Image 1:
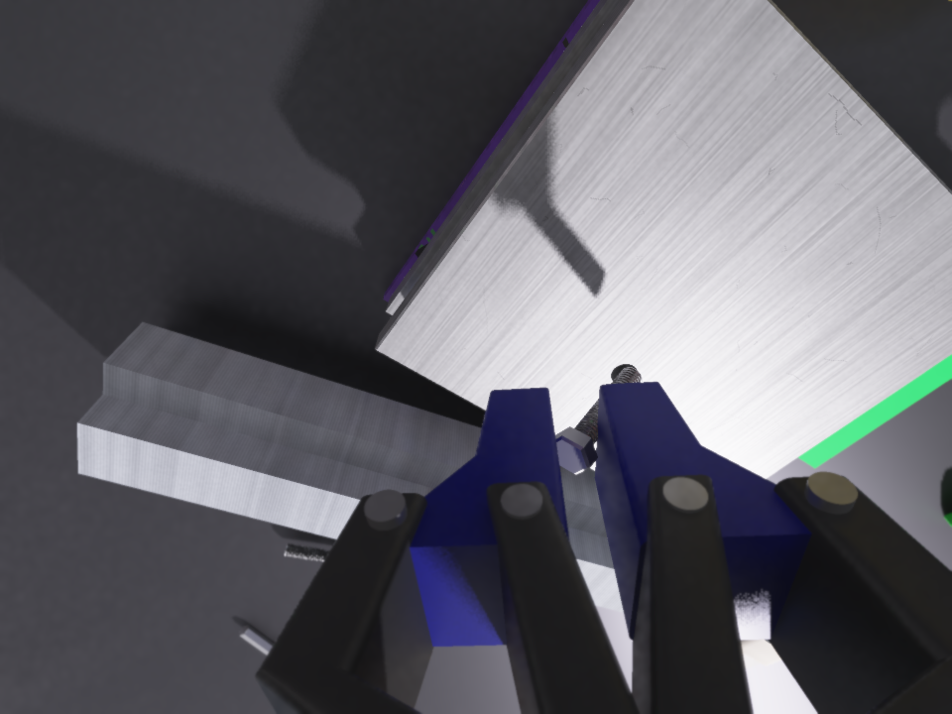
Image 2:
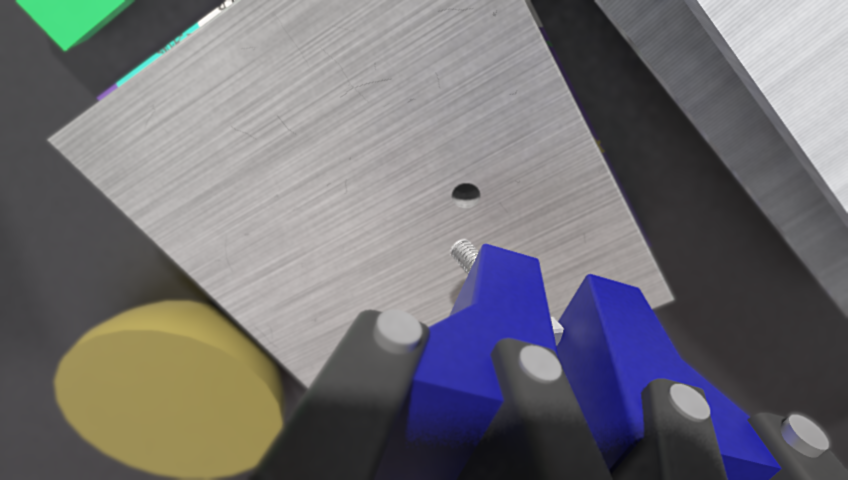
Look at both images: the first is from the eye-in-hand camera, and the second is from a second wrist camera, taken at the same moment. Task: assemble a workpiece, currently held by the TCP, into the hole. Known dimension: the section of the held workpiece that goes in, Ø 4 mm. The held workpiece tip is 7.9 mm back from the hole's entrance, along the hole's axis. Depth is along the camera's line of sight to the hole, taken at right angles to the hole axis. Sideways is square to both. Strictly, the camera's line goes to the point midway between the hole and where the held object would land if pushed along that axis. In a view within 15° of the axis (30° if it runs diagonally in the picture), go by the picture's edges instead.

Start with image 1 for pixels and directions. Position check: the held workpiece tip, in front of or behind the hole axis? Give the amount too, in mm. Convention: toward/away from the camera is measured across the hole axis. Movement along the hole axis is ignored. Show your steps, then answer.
Image 1: leading end at (631, 376), hole at (624, 374)
Image 2: leading end at (459, 247), hole at (466, 195)
Let g be the gap along the axis, d the offset away from image 1's camera, and s the offset to the right in image 1
s ≈ 1.2 mm
In image 1 it looks 0.6 mm out along the axis: 0.63 g + 0.77 d - 0.01 s = 0.6
In image 2 it looks 8.7 mm out along the axis: 0.49 g - 0.87 d - 0.07 s = 8.7
Solving: g = 7.9 mm, d = -5.7 mm
Answer: In front, 5.7 mm
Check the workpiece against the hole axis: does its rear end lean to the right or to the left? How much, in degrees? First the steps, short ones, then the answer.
Leading end at (631, 376)
20 mm back along its center line: (577, 444)
If it were straight, that would be at (660, 459)
The difference has a component of 74.3 px to the left
At about 6.86 px/mm, that's 74.3 / 6.86 = 10.8 mm
Its rear end leans asin(10.8 / 20) = 33° that way, so its leading end points to the right
Answer: Left, 33°
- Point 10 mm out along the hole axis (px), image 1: (635, 408)
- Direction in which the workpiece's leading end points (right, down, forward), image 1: [0.59, -0.50, 0.64]
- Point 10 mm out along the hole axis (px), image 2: (467, 226)
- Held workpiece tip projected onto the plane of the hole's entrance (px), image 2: (458, 222)
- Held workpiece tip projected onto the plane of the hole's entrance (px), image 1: (622, 350)
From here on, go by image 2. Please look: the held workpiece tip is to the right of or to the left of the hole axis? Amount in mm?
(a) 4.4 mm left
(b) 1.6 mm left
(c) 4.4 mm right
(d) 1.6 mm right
b
